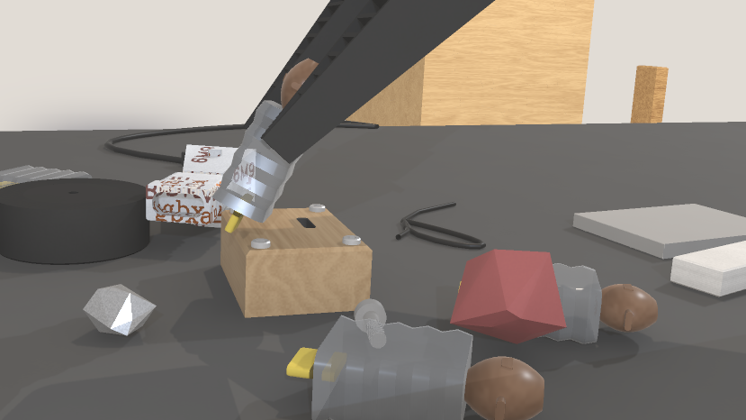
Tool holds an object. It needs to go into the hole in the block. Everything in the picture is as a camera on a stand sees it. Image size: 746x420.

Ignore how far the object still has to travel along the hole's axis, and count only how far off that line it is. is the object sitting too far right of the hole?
no
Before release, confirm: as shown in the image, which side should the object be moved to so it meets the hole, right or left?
Right
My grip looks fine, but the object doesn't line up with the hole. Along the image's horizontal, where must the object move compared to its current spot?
To the right of it.
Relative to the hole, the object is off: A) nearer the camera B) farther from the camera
A
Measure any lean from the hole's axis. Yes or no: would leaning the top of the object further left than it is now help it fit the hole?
yes
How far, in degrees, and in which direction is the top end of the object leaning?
26° to the right
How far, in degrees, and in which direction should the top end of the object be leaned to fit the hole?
26° to the left
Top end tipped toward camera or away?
away
